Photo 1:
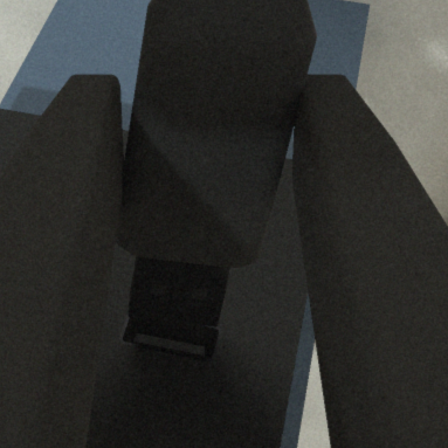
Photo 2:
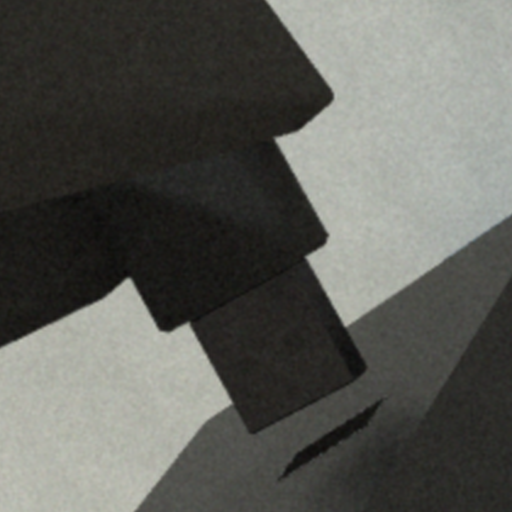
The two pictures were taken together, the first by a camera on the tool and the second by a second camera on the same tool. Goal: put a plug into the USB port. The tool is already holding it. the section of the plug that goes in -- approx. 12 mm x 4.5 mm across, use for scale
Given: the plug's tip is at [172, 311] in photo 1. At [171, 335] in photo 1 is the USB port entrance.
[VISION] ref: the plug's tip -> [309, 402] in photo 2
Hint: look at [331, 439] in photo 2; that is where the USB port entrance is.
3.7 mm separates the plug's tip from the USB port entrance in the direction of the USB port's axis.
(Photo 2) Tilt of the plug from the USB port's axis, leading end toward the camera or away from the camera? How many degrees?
toward, 5 degrees
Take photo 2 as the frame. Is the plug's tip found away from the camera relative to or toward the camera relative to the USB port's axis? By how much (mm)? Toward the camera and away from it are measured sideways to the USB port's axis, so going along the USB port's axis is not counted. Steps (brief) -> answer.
Photo 2: leading end at [309, 402], USB port at [331, 439]
Photo 1: leading end at [172, 311], USB port at [171, 335]
Let g be the gap along the axis, d the offset away from photo 2's camera, and s the offset to the right in photo 2
s ≈ 0.7 mm
In photo 2 it looks 3.8 mm out along the axis: 0.98 g + 0.2 d = 3.8
In photo 1 it looks 3.1 mm out along the axis: 0.57 g + 0.74 d + 0.36 s = 3.1
Solving: g = 3.7 mm, d = 1.0 mm
Answer: away, 1.0 mm
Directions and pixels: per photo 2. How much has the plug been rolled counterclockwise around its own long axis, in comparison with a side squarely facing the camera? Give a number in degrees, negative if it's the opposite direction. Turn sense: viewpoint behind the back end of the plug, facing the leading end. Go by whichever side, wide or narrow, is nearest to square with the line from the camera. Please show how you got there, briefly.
Across its leading end, its midline runs from [258, 429] to [362, 375]
Square to the camera, that would run from [253, 435] to [365, 370]
So it's rolled about 25° clockwise
Answer: -25
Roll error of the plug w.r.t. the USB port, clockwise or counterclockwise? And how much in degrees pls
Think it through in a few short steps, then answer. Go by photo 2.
Across its leading end, its midline runs from [258, 429] to [362, 375]
Matched to the USB port, that would run from [264, 424] to [356, 379]
So it's rolled about 12° counterclockwise
Answer: counterclockwise, 12 degrees
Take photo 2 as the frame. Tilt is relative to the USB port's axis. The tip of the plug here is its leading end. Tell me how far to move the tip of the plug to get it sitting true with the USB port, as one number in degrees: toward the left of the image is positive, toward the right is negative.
-12°
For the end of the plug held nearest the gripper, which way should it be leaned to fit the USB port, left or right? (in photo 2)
left
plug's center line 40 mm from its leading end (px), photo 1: [226, 53]
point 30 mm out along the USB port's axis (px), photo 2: [119, 193]
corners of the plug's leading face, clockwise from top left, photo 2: [249, 436], [266, 422], [369, 368], [354, 381]
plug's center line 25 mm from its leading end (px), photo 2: [178, 167]
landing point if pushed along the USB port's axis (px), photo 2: [335, 432]
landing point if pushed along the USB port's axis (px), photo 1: [172, 327]
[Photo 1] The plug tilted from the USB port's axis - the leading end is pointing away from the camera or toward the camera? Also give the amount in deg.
toward, 10 degrees
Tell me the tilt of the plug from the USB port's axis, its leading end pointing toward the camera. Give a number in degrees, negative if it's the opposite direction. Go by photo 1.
10
